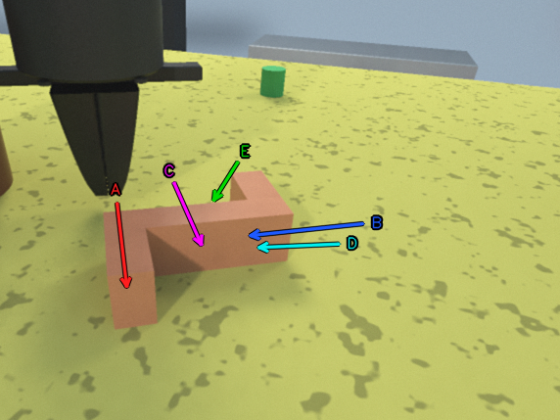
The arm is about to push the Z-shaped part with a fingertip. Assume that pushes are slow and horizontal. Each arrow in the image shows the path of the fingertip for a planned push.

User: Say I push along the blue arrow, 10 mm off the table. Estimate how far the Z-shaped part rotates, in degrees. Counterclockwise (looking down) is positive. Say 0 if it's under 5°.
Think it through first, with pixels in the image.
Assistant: The push goes from [362, 223] to [250, 235].
In the image, it goes mostly left.
The center of mass is at [199, 237].
The push's line passes through the center of mass.
Pushing left, through the center of mass, slides it with almost no turn.
Answer: 0
